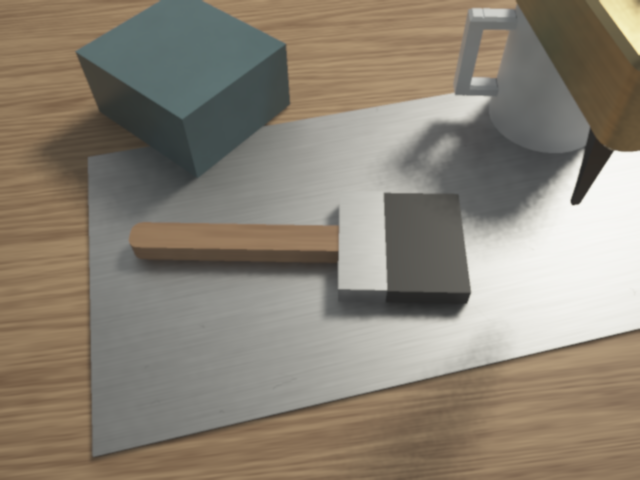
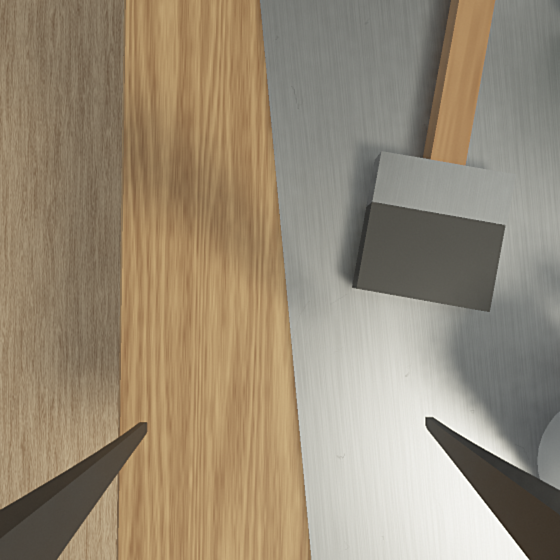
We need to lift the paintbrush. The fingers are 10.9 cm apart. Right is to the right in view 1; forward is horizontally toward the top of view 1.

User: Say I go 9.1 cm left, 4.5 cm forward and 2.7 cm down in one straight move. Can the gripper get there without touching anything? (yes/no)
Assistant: yes
